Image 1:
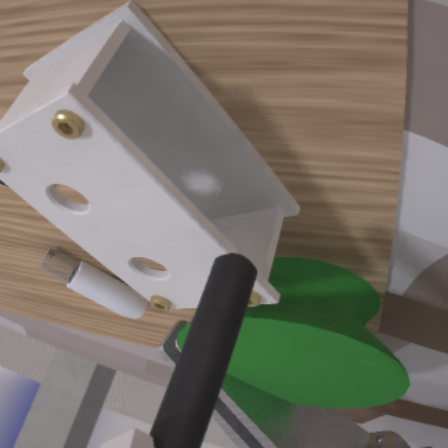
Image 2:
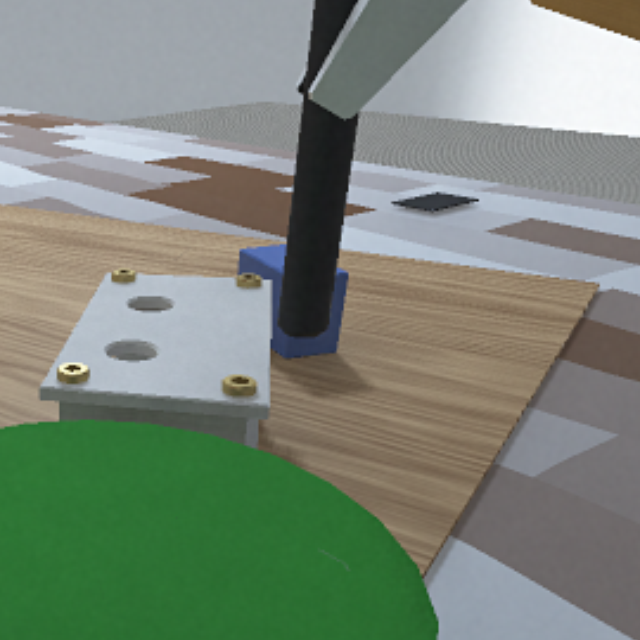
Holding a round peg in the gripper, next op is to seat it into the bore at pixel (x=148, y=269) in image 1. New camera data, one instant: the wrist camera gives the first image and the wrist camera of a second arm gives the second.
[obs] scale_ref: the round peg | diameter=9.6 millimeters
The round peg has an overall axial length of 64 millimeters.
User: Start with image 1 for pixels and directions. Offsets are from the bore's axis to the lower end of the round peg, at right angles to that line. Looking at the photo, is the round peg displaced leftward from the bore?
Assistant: No
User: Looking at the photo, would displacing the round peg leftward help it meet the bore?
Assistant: Yes
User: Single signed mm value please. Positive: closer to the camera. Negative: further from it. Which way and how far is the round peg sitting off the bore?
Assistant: 27.1
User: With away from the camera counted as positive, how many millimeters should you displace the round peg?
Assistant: 27.1 mm
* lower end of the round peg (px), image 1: (237, 262)
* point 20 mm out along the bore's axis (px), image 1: (122, 337)
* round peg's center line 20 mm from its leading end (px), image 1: (209, 346)
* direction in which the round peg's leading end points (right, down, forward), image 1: [0.33, -0.76, 0.56]
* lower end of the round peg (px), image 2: (301, 332)
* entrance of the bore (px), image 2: (131, 350)
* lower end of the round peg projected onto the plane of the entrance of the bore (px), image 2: (298, 352)
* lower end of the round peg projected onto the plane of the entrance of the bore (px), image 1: (242, 245)
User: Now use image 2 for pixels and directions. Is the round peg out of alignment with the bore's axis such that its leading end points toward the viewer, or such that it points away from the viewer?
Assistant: toward
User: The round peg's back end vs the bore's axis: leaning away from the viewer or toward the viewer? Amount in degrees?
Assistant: 2 degrees away
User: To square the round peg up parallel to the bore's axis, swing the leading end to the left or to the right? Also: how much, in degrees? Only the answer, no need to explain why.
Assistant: 0 degrees
